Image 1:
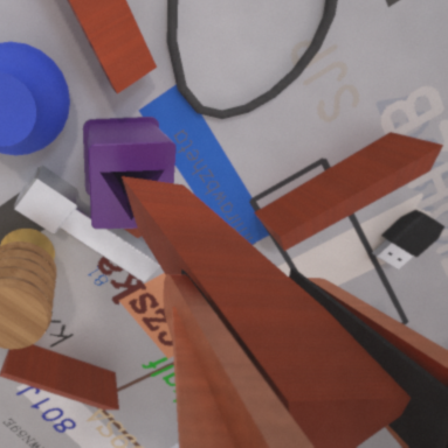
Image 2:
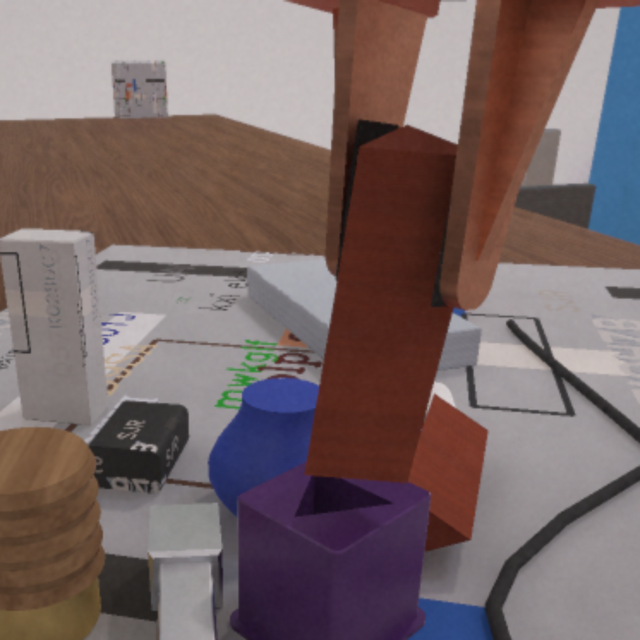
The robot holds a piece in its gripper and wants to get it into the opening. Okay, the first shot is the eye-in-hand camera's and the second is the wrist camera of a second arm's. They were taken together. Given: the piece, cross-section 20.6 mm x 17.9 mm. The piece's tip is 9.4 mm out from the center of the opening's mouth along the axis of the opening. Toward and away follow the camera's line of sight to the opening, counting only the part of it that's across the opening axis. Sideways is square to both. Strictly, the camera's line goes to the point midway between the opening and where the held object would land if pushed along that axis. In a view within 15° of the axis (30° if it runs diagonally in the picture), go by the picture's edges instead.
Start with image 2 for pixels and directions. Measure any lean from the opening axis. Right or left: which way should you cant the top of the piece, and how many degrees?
Left, 6 degrees

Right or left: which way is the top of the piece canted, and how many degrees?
Right, 6 degrees

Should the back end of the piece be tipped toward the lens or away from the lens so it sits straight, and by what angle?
Away from the lens, 8°

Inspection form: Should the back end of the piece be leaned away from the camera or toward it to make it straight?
The back end should be leaned 8° away from the camera.

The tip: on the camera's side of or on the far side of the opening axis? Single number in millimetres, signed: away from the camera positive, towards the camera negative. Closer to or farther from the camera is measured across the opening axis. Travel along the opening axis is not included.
-1.8

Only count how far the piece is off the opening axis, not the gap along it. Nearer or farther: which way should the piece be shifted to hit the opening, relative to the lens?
Farther

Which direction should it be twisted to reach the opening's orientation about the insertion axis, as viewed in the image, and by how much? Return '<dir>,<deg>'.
counterclockwise,14

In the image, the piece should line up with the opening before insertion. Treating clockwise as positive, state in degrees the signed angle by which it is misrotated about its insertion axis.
+14°

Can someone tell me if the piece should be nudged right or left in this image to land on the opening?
It should be nudged left.

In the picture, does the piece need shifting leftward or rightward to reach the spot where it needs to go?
It needs shifting leftward.
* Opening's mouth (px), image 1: [131, 188]
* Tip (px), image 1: [148, 197]
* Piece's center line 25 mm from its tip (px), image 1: [186, 245]
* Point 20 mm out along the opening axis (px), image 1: [142, 216]
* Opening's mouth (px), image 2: [334, 494]
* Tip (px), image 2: [352, 460]
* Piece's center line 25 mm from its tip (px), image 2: [375, 354]
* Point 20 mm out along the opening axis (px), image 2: [339, 409]
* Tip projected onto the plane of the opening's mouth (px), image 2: [350, 500]
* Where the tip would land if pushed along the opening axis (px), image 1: [142, 186]

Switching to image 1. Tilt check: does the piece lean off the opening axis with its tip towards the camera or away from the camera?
Towards

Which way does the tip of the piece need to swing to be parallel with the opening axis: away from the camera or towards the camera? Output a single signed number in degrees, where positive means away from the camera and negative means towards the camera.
+5

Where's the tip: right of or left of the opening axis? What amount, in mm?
3.7 mm right

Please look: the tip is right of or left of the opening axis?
Right
